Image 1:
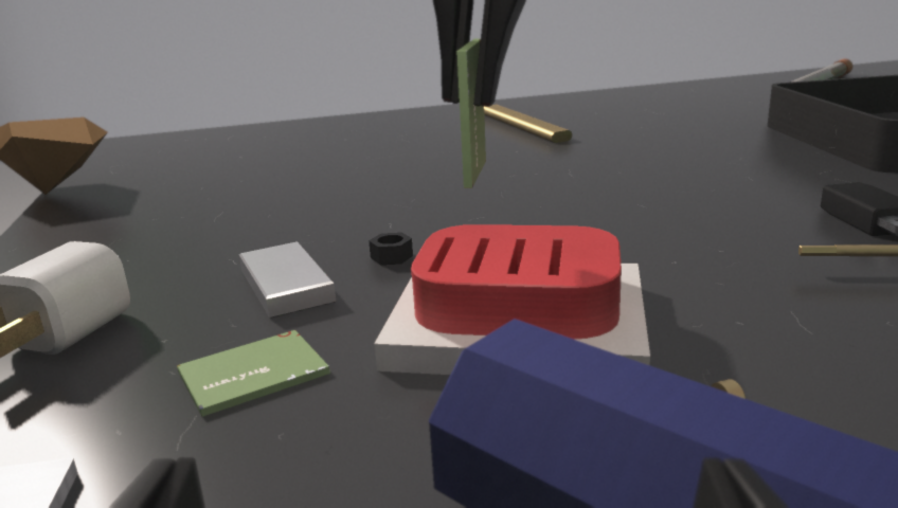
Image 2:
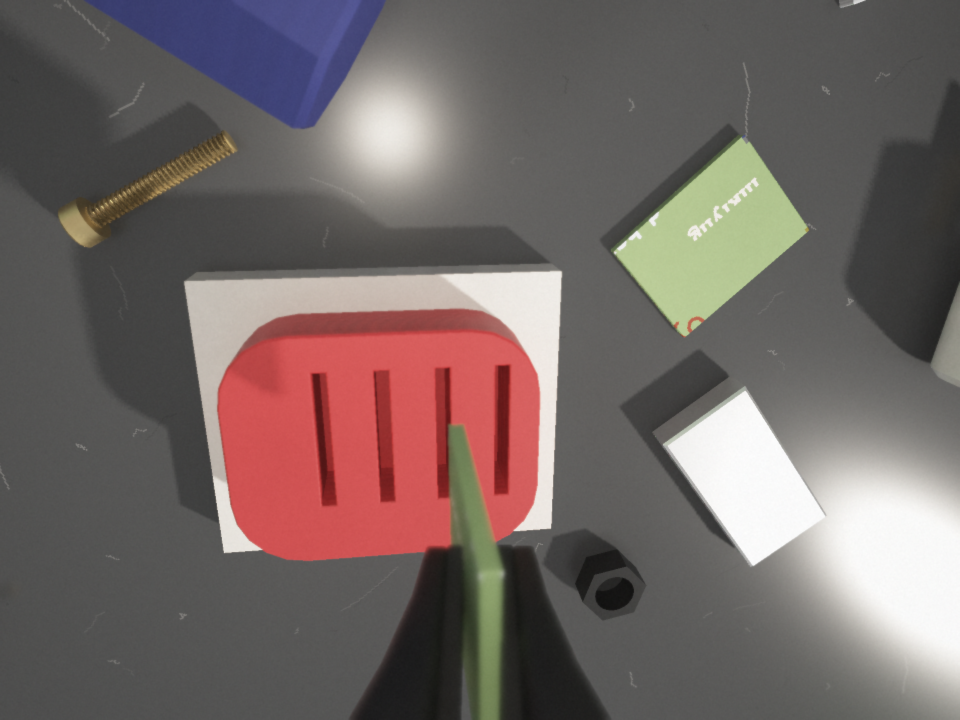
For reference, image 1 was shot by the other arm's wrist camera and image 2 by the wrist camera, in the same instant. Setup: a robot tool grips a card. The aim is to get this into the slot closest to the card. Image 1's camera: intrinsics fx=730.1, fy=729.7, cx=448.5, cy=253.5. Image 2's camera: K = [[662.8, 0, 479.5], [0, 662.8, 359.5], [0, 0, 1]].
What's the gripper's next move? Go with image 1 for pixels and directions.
It's lined up and straight, so push it straight in.
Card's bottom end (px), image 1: [475, 174]
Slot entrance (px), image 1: [479, 254]
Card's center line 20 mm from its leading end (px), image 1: [472, 95]
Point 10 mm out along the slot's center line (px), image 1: [478, 218]
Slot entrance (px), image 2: [443, 435]
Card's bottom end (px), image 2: [457, 502]
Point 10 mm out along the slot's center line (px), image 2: [448, 462]
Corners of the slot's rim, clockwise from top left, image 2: [434, 368], [450, 367], [452, 497], [437, 498]
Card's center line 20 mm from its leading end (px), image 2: [474, 596]
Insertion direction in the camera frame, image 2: [-0.13, -0.32, 0.94]
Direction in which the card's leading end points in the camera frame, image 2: [-0.13, -0.32, 0.94]
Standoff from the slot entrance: 21.8 mm
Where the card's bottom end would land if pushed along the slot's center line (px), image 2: [444, 435]
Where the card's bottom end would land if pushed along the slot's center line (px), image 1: [478, 254]
